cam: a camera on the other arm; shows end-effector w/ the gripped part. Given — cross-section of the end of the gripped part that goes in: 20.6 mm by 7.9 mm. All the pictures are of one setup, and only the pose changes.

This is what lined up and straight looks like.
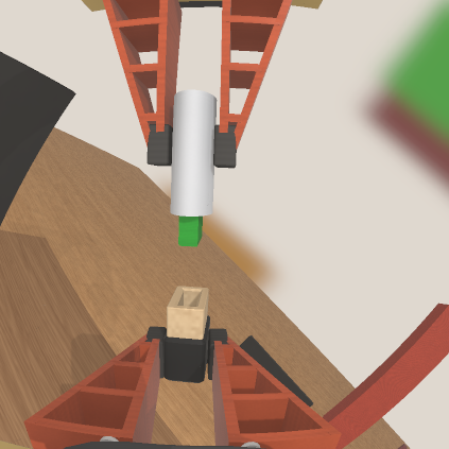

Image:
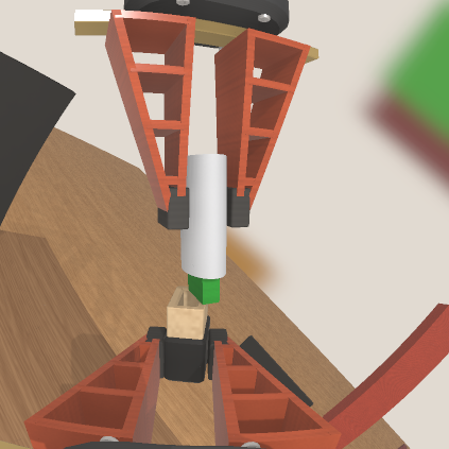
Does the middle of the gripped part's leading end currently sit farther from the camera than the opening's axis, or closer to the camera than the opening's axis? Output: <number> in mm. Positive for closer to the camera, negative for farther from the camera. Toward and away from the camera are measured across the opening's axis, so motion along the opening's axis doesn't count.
0.1

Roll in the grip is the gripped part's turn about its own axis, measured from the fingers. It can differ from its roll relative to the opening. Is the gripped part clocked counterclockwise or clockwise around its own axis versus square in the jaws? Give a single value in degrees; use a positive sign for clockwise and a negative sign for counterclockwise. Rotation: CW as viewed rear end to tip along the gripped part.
0

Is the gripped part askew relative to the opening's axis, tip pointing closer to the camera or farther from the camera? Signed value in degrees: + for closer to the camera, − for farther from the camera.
0

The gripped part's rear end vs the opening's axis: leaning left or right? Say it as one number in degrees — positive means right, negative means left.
-3

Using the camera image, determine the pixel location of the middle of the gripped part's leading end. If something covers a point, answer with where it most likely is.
(203,296)

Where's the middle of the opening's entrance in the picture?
(189,296)

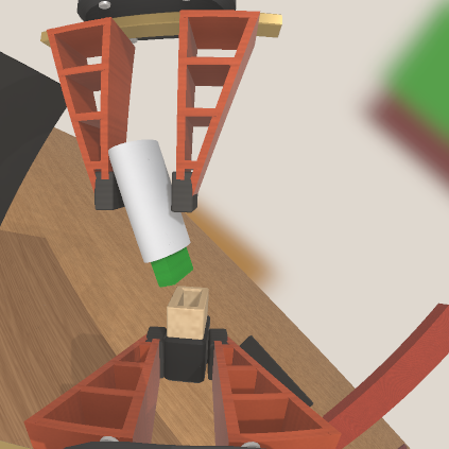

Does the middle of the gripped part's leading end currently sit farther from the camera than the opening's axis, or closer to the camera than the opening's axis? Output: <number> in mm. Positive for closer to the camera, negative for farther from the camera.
-1.0

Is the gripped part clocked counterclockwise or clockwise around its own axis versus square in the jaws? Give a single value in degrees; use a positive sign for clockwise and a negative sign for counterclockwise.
18

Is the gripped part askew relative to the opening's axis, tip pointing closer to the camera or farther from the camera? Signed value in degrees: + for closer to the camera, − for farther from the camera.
4

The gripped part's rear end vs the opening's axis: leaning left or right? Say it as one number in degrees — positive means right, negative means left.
-19

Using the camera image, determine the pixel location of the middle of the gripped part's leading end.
(177,278)

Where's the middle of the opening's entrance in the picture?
(189,296)

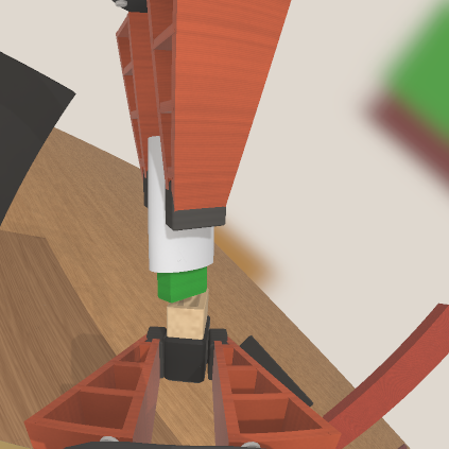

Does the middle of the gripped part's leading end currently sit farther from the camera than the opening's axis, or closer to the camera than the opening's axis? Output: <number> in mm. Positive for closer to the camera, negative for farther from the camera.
13.7

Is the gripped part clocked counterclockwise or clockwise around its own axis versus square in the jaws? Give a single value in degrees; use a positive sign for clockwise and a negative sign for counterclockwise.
-22

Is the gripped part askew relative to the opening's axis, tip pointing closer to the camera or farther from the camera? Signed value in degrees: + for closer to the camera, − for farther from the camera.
2

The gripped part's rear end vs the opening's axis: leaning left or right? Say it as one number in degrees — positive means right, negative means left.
-1

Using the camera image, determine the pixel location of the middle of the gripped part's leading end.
(183,295)

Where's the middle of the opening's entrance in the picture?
(189,296)

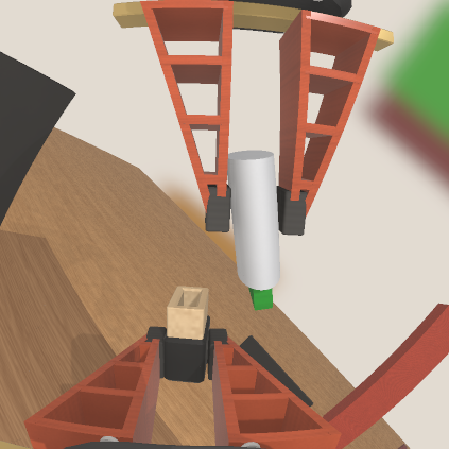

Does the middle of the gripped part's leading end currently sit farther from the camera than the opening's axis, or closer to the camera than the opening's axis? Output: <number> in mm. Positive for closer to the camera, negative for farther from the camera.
3.1

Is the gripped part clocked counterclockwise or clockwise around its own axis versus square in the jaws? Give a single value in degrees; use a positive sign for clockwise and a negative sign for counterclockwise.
-1

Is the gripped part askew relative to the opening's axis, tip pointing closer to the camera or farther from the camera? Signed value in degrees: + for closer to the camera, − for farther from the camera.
-11

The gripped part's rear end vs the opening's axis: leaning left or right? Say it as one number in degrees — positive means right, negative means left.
-9

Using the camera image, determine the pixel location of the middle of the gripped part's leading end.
(259,297)

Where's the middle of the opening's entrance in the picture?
(189,296)

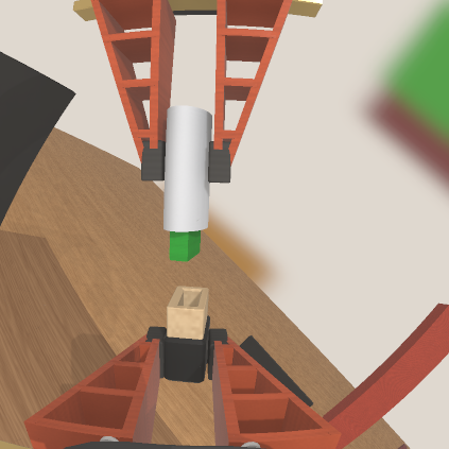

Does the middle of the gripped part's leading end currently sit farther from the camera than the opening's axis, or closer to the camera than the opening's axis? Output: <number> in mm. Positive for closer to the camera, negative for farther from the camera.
0.5

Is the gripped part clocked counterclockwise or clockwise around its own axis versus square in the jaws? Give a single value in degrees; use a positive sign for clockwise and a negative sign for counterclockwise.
9

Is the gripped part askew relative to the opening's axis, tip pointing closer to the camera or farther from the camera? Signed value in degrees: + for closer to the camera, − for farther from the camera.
1

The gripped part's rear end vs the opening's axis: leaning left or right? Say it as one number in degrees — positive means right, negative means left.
0

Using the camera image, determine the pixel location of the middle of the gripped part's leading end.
(185,256)

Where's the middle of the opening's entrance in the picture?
(189,296)
